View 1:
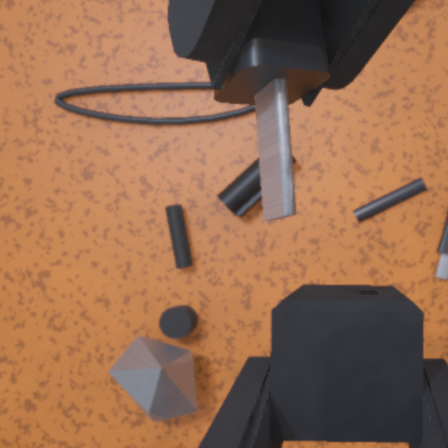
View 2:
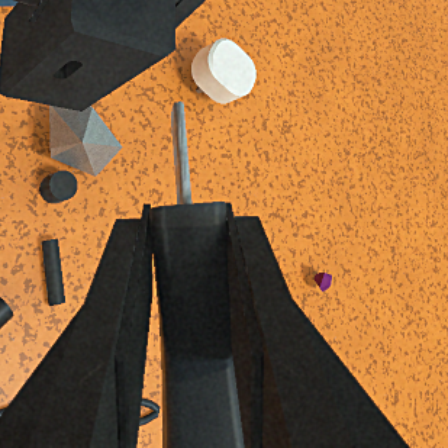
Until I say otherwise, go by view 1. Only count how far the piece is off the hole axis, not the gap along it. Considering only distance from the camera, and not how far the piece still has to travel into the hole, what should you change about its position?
Move it farther from the camera

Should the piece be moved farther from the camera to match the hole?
Yes

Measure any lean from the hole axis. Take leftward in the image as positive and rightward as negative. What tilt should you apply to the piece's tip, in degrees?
5°

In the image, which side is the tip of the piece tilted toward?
Right

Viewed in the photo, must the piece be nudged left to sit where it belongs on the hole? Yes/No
No

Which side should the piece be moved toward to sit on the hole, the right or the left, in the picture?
right
